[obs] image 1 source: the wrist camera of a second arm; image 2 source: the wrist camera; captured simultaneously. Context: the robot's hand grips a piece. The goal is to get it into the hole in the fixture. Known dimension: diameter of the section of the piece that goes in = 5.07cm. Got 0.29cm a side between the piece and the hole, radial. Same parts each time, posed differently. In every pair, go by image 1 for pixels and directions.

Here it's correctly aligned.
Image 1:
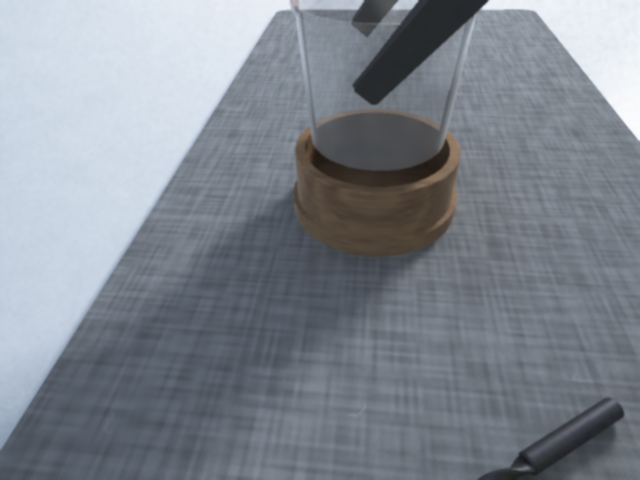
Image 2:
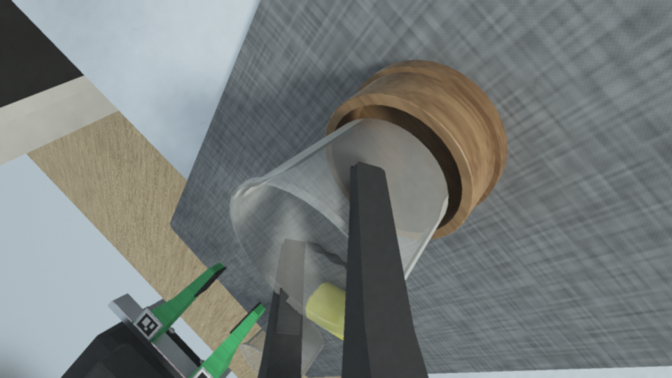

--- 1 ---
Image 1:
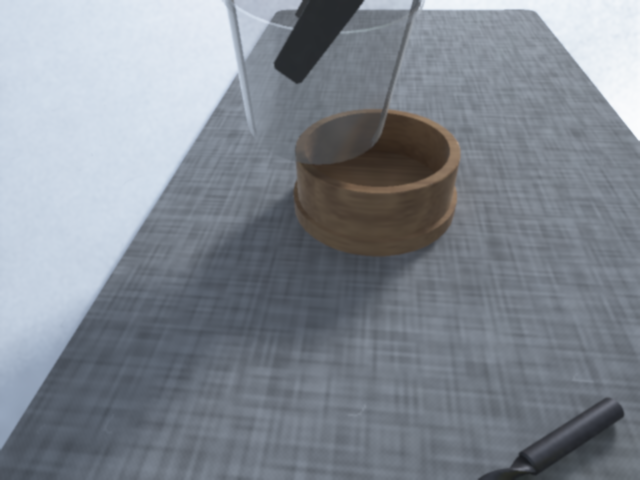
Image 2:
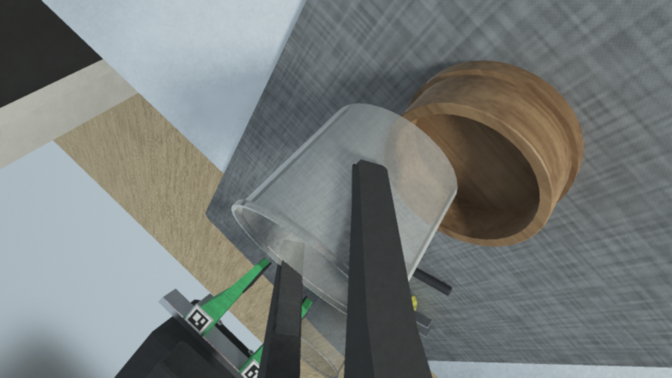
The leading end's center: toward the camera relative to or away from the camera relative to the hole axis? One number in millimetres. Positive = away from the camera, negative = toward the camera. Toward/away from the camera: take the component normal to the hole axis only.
-2

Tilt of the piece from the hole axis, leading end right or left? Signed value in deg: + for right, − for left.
-5.2
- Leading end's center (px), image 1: (315, 116)
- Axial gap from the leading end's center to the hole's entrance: 13 mm

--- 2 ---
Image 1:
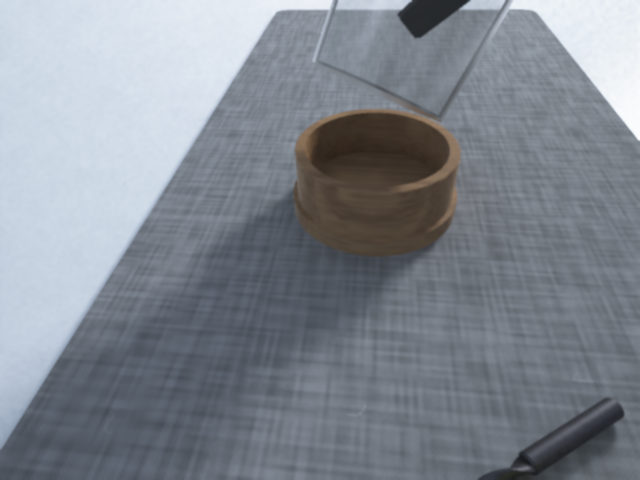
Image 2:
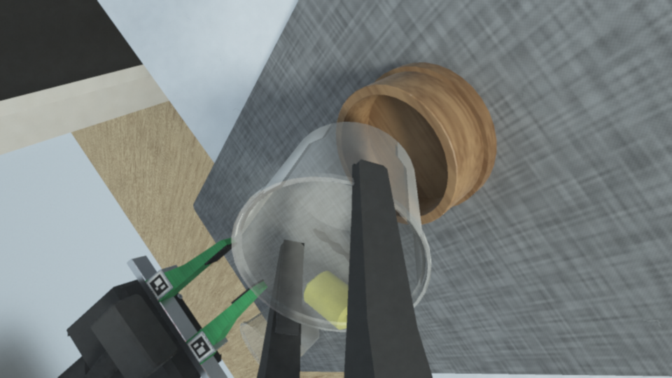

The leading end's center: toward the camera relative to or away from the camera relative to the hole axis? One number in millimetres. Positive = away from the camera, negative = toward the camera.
-2

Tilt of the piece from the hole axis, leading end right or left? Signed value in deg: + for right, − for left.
-22.4
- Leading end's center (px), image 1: (377, 92)
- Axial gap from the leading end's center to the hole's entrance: 22 mm

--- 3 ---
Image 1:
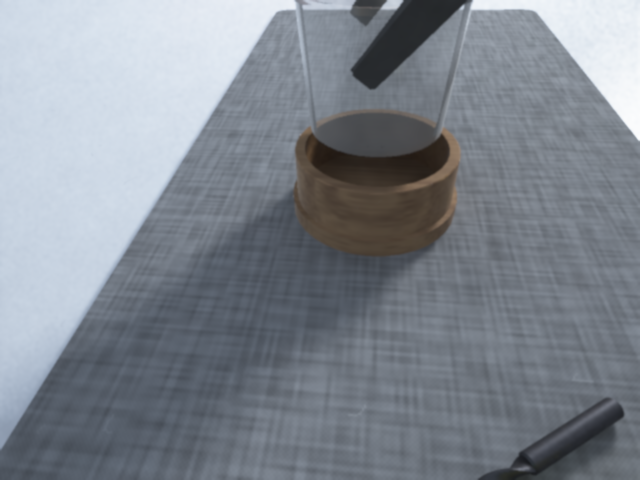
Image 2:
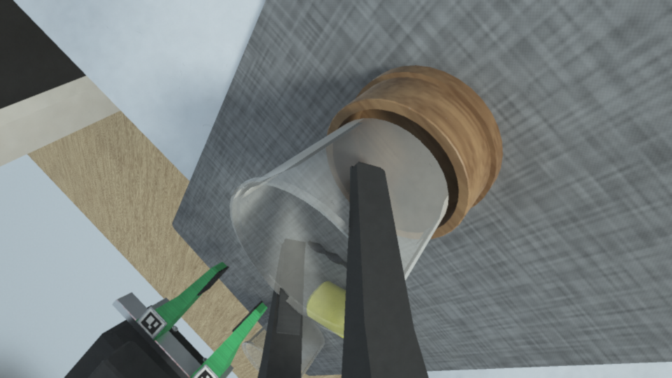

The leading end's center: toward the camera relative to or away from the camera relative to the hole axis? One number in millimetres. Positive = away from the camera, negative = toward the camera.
4

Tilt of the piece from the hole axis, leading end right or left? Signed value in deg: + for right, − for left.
0.0
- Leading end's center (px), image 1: (375, 122)
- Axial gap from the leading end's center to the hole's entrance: 8 mm

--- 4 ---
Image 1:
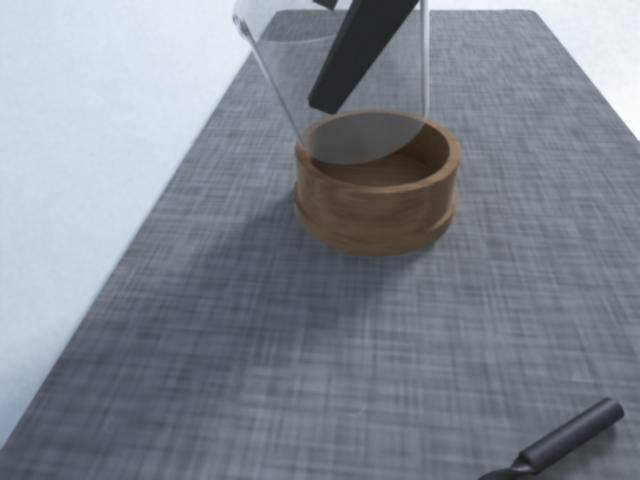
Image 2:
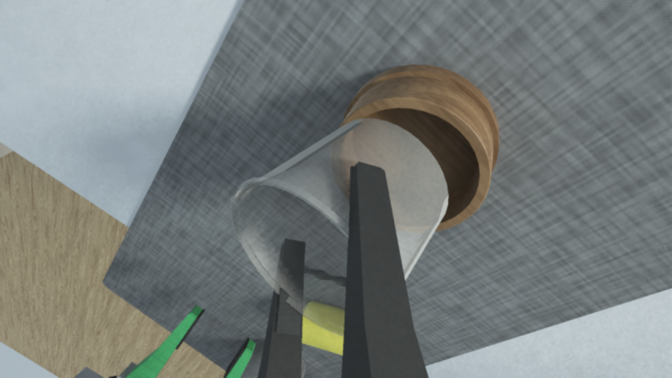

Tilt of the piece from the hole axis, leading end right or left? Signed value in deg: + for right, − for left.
11.7
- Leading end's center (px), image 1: (359, 115)
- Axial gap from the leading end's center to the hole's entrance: 13 mm

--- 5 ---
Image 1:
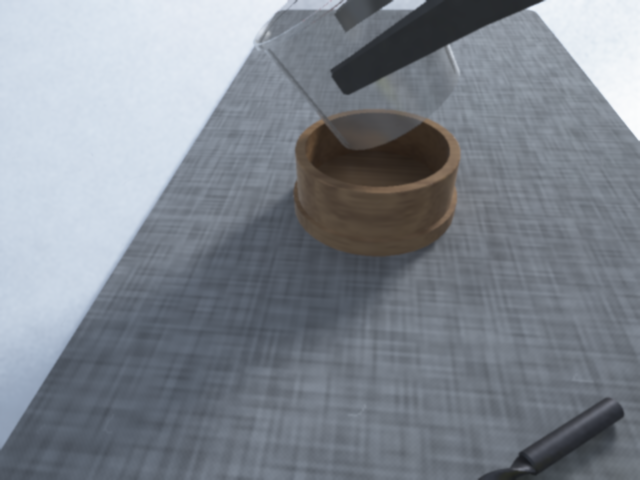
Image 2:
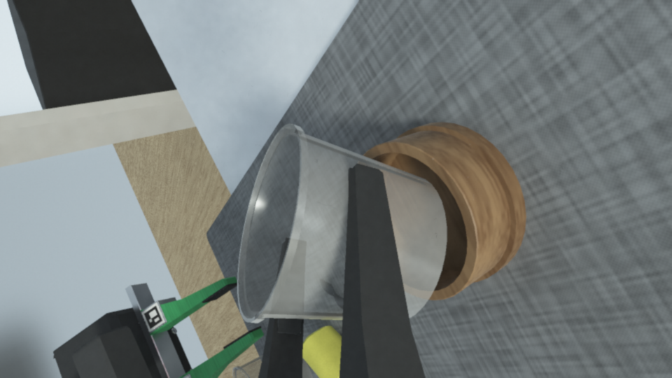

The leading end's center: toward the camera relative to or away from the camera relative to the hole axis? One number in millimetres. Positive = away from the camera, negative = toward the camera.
8

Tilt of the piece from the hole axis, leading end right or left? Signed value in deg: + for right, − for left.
32.5
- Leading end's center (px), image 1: (395, 104)
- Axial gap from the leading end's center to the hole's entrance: 14 mm
